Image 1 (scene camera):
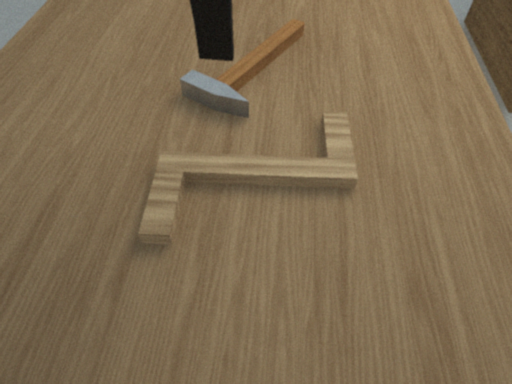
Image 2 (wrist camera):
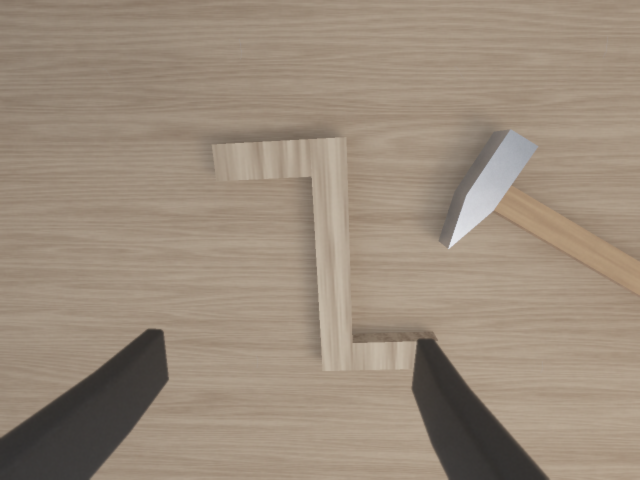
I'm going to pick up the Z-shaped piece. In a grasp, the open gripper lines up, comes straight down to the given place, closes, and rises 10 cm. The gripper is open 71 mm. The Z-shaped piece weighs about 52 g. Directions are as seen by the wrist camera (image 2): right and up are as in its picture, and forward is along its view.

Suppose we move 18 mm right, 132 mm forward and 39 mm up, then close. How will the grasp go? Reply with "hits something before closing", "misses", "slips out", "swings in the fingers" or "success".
success

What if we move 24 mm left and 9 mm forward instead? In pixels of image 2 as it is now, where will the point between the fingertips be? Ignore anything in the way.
[216, 350]
